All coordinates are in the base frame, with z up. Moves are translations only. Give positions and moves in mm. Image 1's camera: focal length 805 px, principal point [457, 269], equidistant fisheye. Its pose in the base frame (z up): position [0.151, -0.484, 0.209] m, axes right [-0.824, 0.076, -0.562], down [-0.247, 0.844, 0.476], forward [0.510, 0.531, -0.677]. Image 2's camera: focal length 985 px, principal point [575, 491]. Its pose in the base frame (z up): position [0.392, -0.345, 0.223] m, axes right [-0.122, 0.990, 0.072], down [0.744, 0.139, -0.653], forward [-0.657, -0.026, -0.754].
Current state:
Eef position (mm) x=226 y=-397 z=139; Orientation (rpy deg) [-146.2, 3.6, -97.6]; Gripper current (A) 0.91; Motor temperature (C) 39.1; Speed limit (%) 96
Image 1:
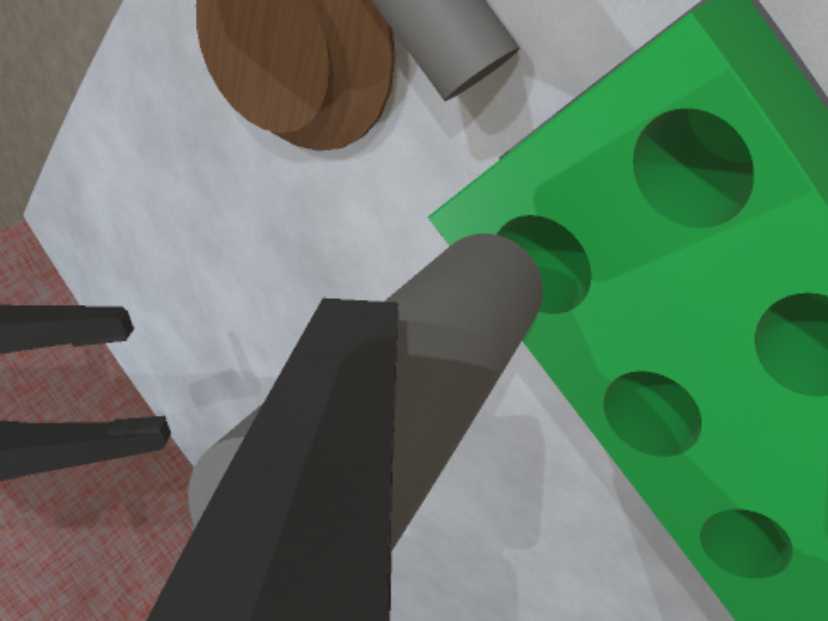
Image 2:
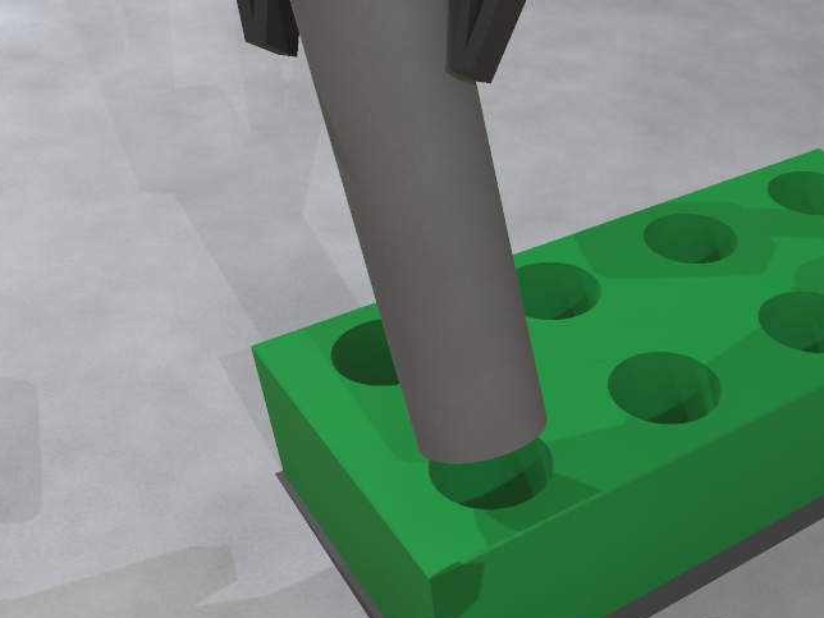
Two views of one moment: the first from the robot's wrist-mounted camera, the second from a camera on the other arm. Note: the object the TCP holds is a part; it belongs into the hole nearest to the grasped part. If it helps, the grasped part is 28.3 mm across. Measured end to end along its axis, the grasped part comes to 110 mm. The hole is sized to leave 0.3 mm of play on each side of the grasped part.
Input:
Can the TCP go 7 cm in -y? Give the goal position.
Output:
x=226 y=-467 z=139
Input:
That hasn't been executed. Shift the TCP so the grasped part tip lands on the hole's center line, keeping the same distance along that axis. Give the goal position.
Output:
x=219 y=-397 z=139
